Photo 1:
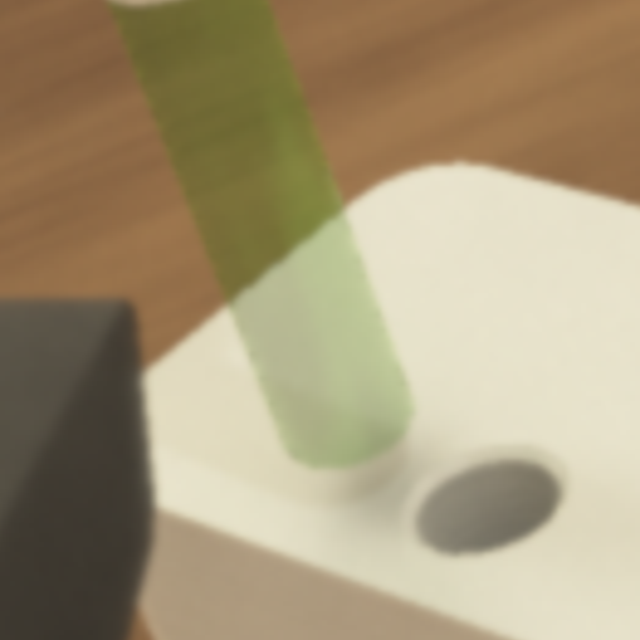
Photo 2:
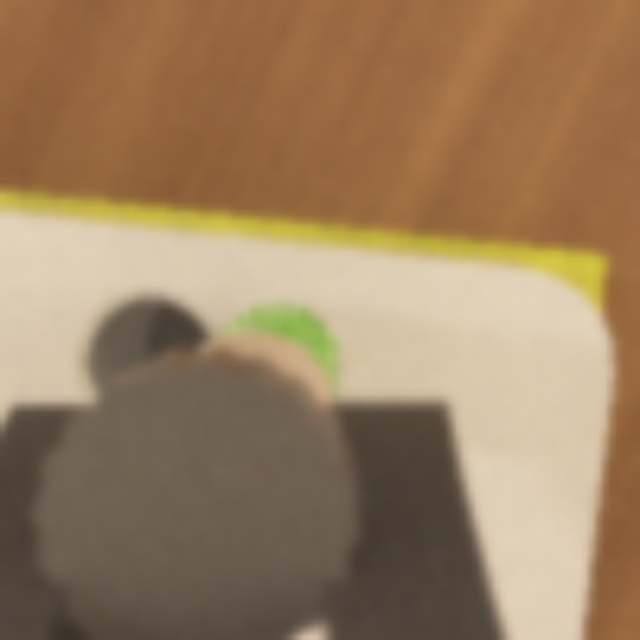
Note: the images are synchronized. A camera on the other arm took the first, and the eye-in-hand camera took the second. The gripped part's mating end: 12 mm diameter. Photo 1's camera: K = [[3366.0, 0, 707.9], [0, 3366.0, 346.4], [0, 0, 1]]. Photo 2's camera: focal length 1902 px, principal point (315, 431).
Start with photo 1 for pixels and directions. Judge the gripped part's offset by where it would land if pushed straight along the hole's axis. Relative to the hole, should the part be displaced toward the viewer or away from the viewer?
Toward the viewer
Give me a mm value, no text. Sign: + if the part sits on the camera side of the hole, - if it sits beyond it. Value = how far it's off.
-9
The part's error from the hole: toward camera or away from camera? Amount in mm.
Away from camera, 9 mm.
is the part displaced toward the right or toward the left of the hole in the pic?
toward the left
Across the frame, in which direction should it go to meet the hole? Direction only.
right
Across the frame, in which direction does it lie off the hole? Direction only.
left
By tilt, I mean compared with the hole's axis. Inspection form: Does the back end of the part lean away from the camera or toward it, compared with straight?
The back end leans 2.0° away from the camera.
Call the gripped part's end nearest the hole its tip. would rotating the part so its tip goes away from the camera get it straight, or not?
yes
